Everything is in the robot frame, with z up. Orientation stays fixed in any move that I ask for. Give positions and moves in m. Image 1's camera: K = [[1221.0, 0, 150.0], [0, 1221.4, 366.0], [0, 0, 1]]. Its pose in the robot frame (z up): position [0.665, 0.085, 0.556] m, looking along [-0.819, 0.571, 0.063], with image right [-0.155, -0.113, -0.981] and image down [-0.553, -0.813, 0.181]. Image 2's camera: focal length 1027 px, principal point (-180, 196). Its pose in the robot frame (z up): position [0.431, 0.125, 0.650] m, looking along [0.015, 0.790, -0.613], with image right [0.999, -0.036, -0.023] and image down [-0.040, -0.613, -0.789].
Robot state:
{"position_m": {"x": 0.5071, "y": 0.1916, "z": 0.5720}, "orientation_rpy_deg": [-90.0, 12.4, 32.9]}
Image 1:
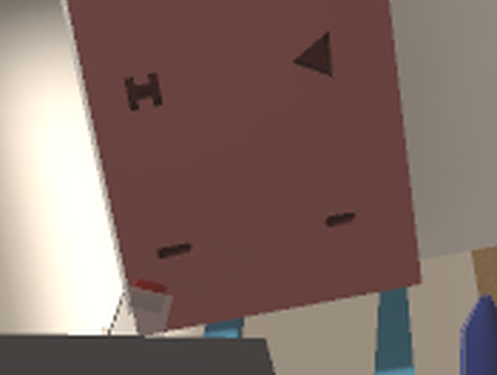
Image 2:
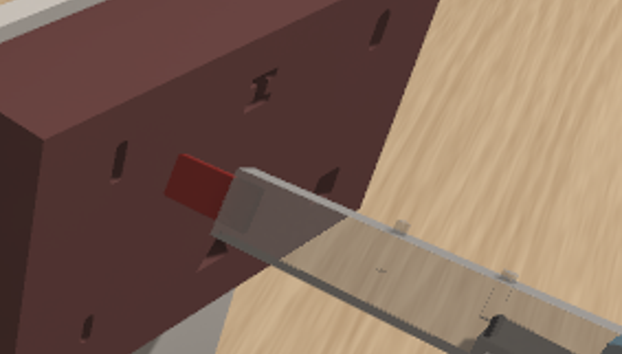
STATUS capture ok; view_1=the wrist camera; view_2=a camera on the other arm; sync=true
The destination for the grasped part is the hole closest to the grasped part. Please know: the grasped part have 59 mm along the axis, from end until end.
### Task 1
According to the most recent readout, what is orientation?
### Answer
[-90.0, 12.4, 32.9]
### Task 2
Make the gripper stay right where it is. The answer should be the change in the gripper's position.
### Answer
{"x": 0.0000, "y": 0.0000, "z": 0.0000}
